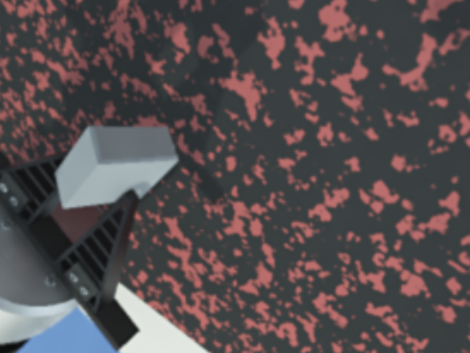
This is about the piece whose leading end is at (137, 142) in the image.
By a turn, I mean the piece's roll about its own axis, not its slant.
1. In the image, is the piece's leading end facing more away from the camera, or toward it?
Toward

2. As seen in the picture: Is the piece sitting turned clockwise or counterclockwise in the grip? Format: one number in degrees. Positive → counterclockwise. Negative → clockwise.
-23.8
